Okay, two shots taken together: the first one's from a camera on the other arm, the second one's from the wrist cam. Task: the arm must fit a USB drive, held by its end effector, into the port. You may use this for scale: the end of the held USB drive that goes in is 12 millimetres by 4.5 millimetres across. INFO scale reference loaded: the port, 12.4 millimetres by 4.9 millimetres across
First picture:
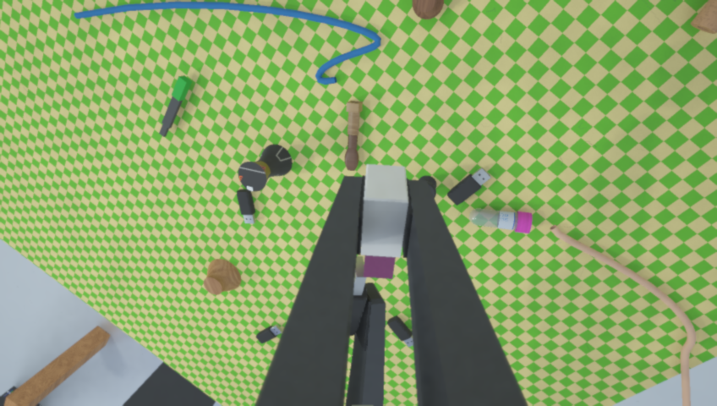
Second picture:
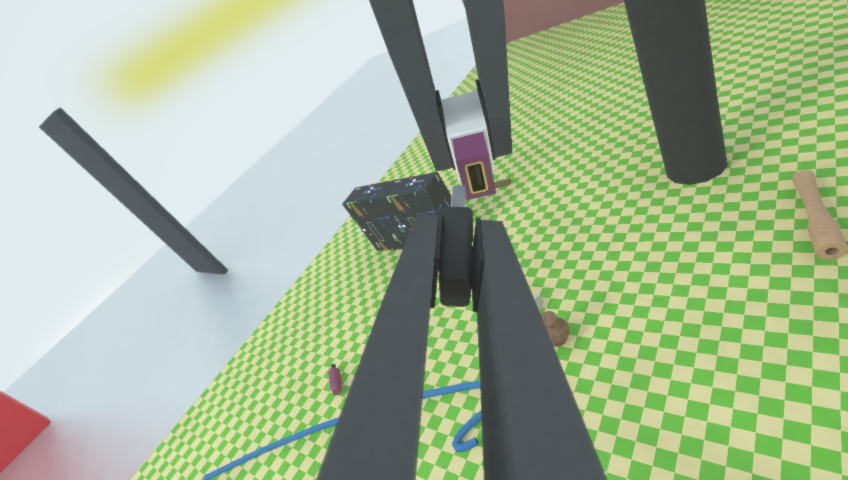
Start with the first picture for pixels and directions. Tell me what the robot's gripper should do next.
Tilt the USB drive's rear end 8 degrees right, pivoting on its tip. Turn it 11 degrees counterclockwise, as seen from its rear end. Shift the USB drive 8 mm right and 2 mm towards the camera. Then push it straight in.

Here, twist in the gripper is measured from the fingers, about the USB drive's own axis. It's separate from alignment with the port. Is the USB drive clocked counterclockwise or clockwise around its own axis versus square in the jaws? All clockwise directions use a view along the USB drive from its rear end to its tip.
counterclockwise
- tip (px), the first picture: (359, 266)
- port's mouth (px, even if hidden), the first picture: (378, 260)
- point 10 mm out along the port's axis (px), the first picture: (376, 277)
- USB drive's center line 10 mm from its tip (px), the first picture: (355, 281)
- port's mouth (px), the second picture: (476, 178)
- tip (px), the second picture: (458, 197)
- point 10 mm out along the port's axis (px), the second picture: (480, 196)
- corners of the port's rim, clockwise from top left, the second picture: (466, 166), (480, 162), (486, 189), (473, 192)
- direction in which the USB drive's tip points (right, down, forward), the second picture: [0.08, -0.75, 0.65]
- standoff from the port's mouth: 6 mm
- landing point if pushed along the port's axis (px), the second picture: (457, 186)
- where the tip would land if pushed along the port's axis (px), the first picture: (360, 256)

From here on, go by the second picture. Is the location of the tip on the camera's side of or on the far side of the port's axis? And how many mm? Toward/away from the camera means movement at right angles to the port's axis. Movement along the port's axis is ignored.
far side, 2 mm

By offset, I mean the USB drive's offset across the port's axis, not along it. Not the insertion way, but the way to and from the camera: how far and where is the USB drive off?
2 mm too far from the camera
